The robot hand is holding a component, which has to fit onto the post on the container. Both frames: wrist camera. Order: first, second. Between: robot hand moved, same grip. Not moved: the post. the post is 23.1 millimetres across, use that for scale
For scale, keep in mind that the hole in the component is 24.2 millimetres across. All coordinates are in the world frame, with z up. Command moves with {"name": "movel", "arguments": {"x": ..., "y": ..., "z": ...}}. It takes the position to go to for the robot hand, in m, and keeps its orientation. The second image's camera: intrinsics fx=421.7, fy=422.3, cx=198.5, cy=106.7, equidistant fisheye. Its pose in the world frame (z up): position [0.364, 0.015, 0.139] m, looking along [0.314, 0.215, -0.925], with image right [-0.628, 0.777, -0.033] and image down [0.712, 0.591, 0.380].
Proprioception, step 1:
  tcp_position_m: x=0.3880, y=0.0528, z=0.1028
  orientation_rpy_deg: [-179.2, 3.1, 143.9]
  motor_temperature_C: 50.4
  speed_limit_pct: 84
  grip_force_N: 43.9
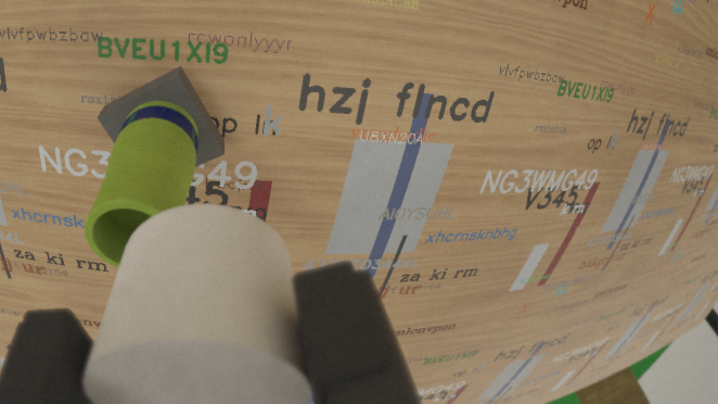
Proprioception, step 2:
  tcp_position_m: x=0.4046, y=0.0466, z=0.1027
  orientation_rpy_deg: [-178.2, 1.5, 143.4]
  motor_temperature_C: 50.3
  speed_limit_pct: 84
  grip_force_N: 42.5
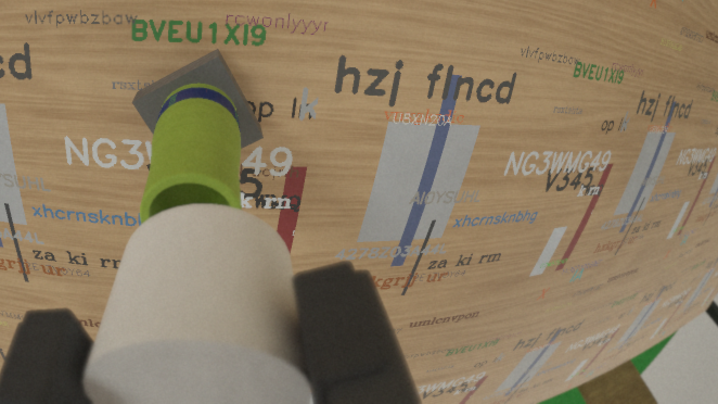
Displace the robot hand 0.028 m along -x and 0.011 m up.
{"name": "movel", "arguments": {"x": 0.3766, "y": 0.0466, "z": 0.1137}}
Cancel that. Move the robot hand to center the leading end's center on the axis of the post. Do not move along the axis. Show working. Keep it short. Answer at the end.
Now at x=0.4046, y=0.0466, z=0.1027
Move by x=0.0071, y=0.0007, z=0.0000
x: 0.4046 + 0.0071 = 0.4117
y: 0.0466 + 0.0007 = 0.0473
z: 0.1027 + 0.0000 = 0.1027
Final answer: {"name": "movel", "arguments": {"x": 0.4117, "y": 0.0473, "z": 0.1027}}
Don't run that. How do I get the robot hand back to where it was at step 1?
{"name": "movel", "arguments": {"x": 0.3880, "y": 0.0528, "z": 0.1028}}
